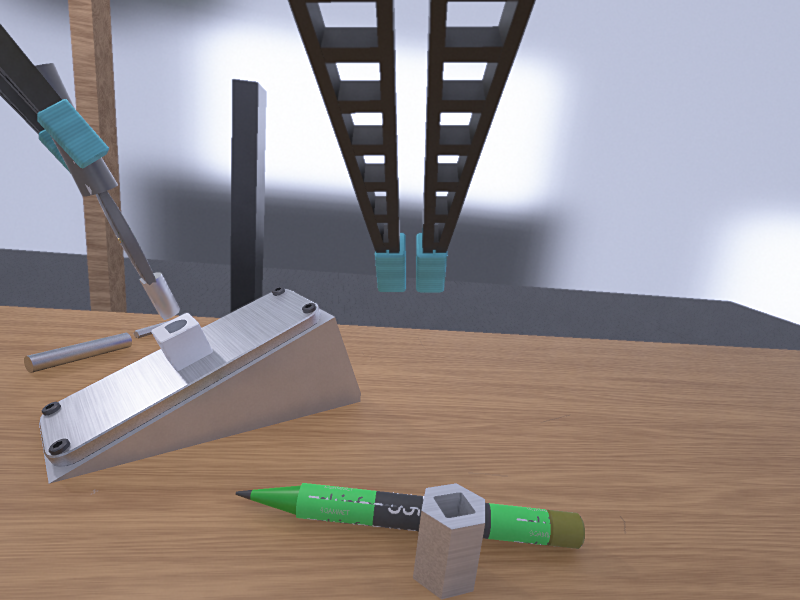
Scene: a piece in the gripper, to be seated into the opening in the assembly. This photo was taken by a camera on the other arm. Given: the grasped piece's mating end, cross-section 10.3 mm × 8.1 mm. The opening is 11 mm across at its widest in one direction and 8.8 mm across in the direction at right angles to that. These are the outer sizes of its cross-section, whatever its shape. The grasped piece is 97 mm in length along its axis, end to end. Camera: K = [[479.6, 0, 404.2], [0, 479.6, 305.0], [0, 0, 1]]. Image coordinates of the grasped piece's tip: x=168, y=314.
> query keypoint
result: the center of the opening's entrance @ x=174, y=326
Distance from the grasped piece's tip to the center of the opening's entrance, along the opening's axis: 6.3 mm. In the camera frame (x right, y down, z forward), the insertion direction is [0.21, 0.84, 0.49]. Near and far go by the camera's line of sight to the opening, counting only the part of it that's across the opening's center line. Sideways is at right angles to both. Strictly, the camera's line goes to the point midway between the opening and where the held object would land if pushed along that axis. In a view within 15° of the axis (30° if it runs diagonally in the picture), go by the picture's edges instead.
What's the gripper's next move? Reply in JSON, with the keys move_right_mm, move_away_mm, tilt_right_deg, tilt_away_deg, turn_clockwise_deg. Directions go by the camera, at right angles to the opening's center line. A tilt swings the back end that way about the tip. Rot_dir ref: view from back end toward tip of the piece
{"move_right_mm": -0.2, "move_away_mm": 0.0, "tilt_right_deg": 0, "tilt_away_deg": 0, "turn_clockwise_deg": 0}
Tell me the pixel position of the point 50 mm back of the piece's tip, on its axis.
x=107, y=202
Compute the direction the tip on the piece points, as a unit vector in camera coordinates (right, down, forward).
[0.22, 0.85, 0.49]
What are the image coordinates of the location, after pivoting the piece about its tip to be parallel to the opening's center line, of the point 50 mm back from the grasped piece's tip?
x=107, y=202
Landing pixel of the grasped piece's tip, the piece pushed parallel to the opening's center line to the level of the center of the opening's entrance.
x=174, y=326
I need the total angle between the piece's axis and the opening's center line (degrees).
0 degrees
